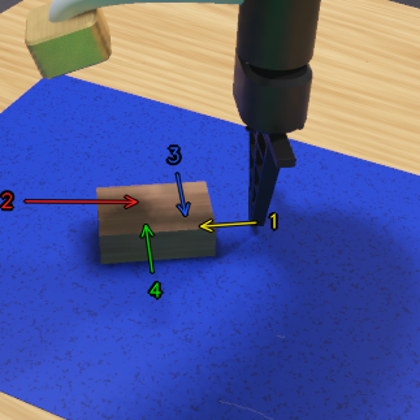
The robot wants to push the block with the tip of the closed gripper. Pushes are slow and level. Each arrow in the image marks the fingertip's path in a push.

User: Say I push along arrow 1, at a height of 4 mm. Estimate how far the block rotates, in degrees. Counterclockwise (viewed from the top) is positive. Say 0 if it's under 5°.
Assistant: 0
